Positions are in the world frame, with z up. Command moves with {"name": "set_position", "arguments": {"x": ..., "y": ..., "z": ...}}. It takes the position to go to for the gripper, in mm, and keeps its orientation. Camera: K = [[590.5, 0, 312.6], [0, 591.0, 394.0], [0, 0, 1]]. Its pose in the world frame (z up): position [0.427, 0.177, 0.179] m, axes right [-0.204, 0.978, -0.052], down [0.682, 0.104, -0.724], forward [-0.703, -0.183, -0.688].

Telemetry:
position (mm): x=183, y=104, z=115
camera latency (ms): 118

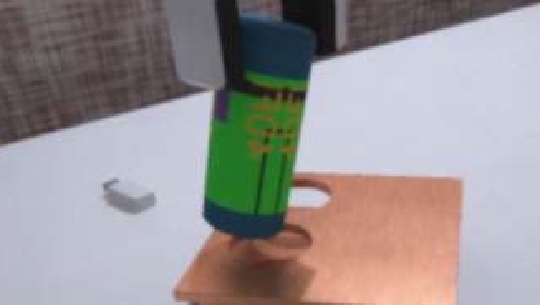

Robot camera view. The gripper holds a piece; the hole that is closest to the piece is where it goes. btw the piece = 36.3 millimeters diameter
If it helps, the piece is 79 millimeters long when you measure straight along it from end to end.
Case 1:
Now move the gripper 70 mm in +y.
{"name": "set_position", "arguments": {"x": 183, "y": 174, "z": 115}}
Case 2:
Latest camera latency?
118 ms
